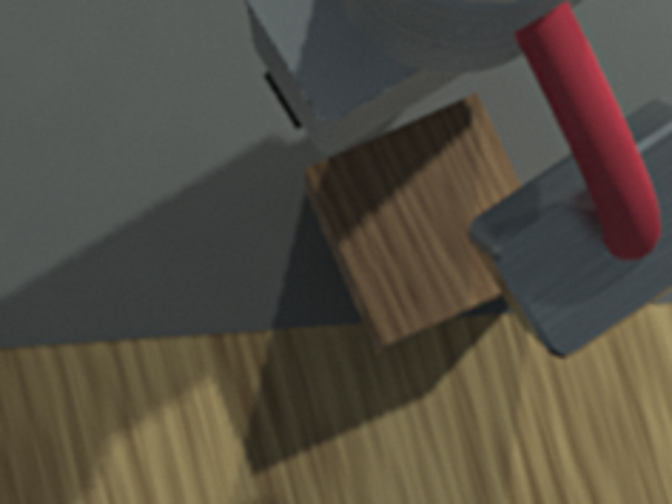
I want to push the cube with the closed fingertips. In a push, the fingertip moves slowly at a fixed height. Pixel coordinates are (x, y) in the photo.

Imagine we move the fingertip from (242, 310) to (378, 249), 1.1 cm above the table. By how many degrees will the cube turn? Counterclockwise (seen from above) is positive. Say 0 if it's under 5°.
0
